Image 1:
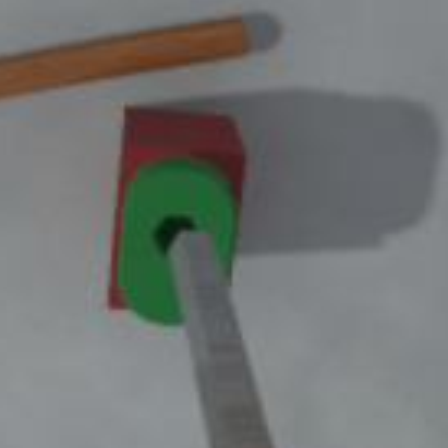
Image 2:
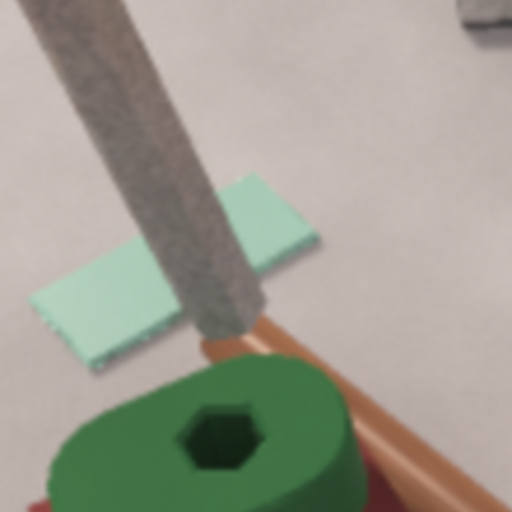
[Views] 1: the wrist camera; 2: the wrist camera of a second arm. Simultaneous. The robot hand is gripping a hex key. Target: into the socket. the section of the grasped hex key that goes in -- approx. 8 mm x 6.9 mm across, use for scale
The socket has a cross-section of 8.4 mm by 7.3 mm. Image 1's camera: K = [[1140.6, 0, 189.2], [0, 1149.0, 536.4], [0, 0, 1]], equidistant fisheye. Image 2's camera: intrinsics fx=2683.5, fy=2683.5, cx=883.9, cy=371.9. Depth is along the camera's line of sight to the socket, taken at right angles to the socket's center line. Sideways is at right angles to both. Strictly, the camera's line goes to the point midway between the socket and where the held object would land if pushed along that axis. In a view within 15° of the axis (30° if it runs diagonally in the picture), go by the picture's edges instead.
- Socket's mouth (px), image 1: (177, 236)
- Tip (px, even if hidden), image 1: (192, 248)
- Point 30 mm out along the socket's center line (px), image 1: (182, 291)
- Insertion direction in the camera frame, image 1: [-0.04, -0.53, 0.85]
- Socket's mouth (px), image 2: (222, 437)
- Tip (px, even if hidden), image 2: (228, 311)
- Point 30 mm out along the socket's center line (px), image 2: (159, 231)
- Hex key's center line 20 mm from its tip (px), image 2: (165, 187)
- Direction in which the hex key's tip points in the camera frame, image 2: [0.07, 0.53, 0.84]
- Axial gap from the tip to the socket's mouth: 18.3 mm
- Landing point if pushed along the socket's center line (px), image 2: (263, 432)
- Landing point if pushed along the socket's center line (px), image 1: (188, 217)
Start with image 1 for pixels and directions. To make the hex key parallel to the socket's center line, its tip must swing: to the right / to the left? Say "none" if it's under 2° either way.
Right
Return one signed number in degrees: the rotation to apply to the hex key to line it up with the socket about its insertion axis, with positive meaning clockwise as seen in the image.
7
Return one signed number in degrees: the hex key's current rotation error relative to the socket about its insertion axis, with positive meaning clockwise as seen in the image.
-7
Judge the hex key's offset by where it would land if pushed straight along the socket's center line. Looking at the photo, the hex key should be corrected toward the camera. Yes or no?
No
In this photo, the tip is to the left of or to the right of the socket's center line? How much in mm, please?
2.4 mm right
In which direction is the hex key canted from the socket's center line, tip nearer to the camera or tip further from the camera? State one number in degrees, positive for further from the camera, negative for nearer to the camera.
-9
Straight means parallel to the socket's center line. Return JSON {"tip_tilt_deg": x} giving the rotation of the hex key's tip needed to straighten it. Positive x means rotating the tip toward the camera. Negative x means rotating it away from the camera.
{"tip_tilt_deg": -9}
